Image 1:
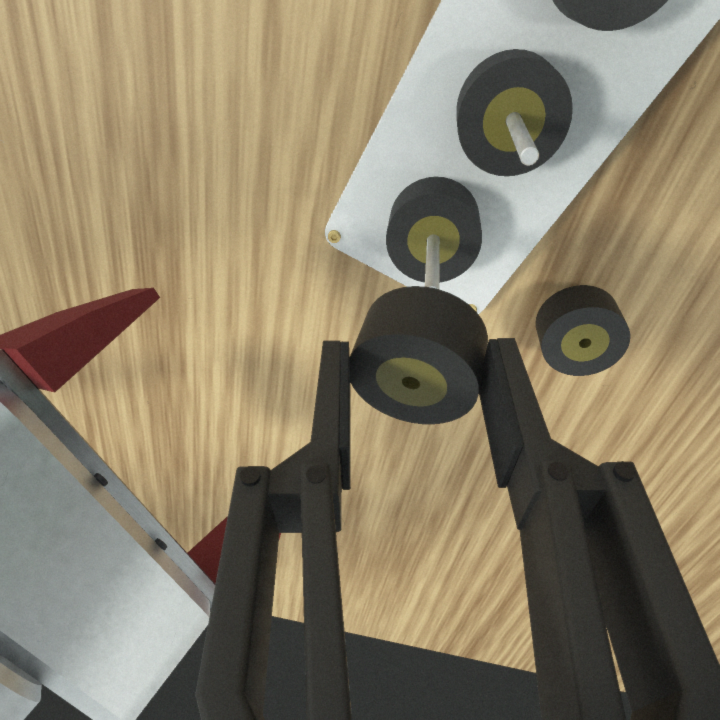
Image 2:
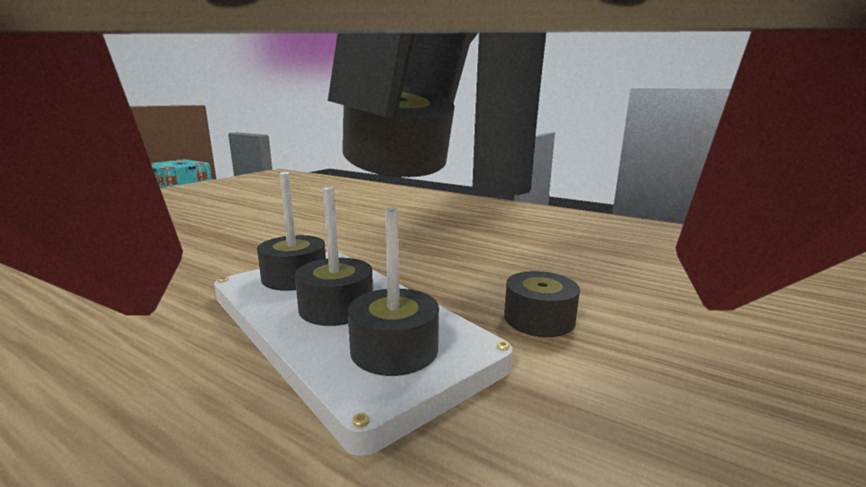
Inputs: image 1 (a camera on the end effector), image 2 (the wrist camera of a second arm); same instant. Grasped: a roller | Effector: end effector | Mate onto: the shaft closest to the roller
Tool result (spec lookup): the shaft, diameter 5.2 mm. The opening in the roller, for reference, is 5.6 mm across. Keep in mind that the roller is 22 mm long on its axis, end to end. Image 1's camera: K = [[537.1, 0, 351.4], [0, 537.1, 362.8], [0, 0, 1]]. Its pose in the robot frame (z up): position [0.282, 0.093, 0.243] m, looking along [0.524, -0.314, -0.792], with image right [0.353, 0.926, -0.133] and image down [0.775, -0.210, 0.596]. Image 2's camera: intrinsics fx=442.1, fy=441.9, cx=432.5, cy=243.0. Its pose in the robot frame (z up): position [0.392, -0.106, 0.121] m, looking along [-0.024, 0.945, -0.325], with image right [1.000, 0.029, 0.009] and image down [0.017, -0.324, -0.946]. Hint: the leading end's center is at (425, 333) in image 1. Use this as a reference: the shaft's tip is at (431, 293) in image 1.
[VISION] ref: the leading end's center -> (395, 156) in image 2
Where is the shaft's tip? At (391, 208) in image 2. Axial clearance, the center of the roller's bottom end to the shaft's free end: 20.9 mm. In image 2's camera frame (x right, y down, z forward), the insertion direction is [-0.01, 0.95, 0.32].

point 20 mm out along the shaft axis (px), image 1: (430, 324)
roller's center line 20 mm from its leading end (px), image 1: (412, 379)
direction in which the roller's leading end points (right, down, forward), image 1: [0.28, -0.72, 0.63]
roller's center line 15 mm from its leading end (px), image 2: (398, 117)
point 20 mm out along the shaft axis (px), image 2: (390, 158)
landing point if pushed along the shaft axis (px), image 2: (396, 210)
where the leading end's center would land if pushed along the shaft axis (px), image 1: (426, 300)
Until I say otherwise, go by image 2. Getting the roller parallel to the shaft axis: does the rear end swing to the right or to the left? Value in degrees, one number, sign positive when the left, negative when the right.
+6
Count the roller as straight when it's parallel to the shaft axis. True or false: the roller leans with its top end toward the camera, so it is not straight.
True
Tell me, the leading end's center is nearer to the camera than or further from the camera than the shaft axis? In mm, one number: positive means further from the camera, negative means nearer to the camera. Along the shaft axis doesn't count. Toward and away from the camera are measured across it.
-3
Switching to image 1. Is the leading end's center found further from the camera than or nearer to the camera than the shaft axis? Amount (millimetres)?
further, 3 mm
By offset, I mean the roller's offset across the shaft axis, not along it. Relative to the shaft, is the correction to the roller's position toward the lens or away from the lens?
Toward the lens
